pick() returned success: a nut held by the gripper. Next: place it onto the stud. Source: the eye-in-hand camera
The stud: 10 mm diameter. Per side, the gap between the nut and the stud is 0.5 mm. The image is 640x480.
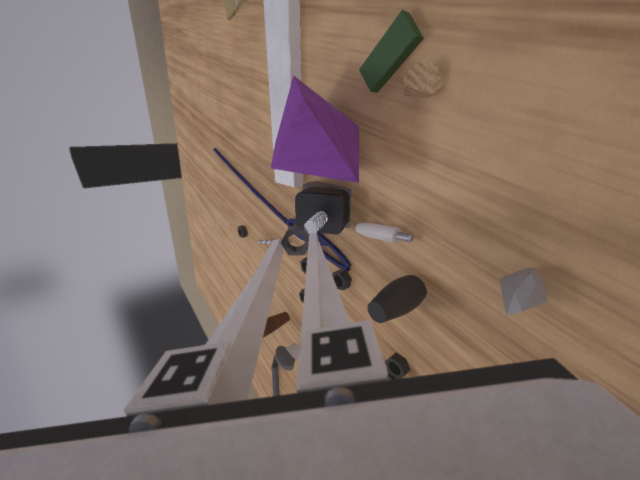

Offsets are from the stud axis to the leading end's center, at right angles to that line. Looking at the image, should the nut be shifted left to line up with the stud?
No
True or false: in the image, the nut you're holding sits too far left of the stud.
True
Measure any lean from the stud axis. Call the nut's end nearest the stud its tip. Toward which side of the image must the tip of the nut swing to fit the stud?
Right
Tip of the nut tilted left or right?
Left
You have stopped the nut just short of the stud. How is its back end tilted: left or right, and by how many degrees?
Right, 19°
